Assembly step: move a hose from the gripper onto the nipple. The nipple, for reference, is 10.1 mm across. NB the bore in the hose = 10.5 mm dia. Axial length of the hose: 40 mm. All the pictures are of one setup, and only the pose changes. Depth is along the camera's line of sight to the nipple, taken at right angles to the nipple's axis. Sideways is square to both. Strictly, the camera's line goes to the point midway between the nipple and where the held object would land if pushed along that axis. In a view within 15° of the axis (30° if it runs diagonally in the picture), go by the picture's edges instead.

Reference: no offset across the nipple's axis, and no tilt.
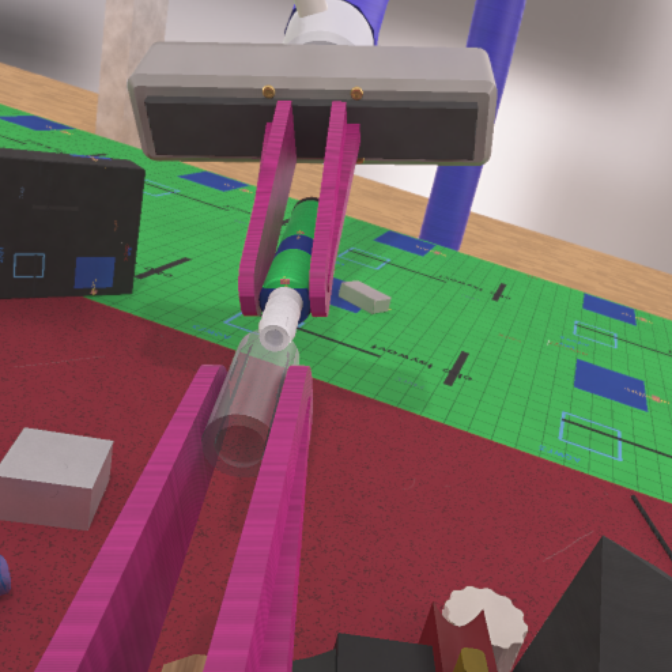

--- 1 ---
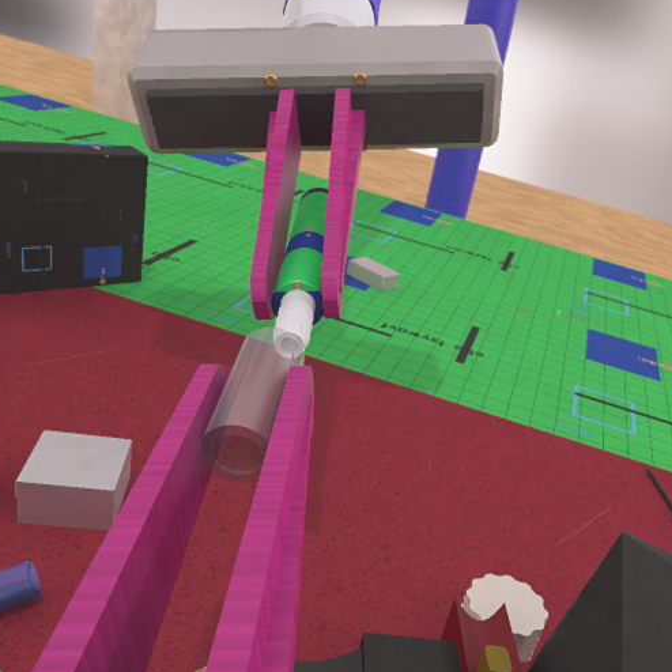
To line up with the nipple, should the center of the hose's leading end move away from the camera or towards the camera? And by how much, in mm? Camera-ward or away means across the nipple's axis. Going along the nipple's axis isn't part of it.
away, 2.2 mm

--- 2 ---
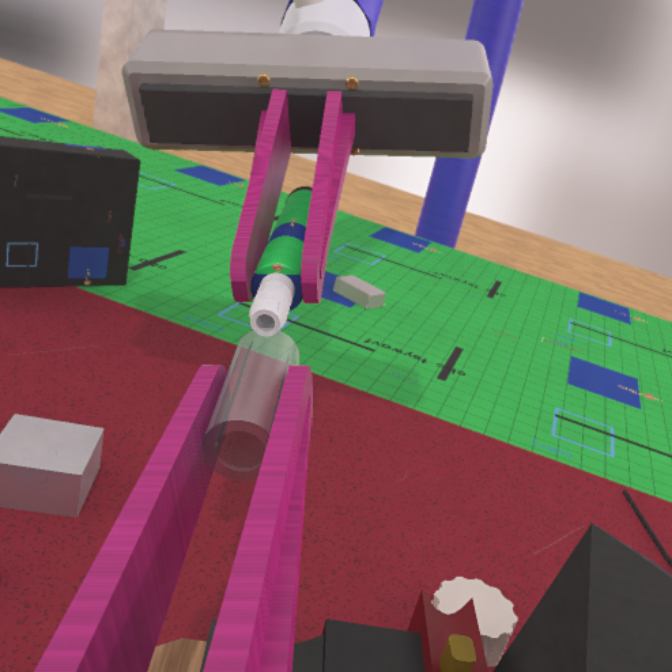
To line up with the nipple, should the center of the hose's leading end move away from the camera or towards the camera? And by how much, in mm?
towards, 2.1 mm
